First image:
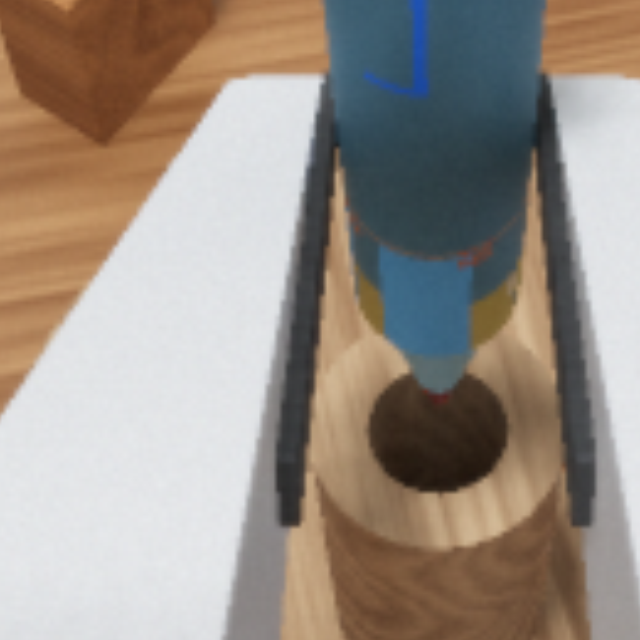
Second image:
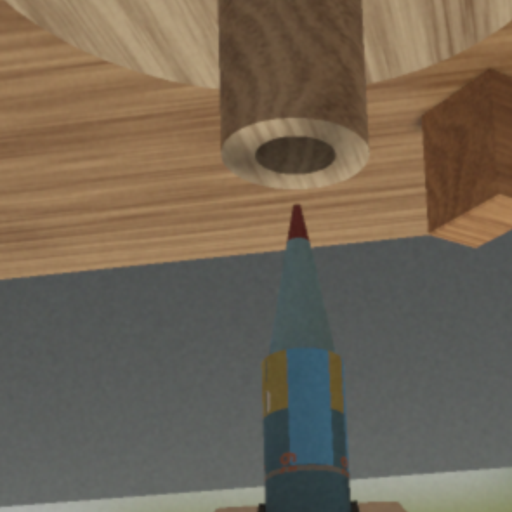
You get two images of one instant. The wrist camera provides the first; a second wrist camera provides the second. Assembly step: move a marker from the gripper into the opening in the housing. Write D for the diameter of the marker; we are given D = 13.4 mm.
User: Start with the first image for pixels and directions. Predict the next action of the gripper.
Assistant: Swing the marker's rear end 5.3 deg to the far side, pivoting on its leading end. Shift the marker 1 mm to the far side. Then guide it straight in.
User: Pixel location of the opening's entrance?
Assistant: [438, 429]
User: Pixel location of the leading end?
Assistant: [438, 398]
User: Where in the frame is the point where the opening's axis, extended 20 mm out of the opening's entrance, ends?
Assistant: [437, 340]
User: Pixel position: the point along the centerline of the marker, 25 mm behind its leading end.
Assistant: [437, 299]
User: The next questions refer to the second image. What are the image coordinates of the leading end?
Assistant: [296, 205]
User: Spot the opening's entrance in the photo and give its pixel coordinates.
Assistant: [295, 155]
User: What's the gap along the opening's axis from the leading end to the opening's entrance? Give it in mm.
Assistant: 10 mm
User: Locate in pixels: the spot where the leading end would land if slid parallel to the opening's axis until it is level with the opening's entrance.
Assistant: [295, 152]
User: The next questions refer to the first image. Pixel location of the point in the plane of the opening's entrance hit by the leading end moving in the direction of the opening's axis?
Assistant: [438, 439]
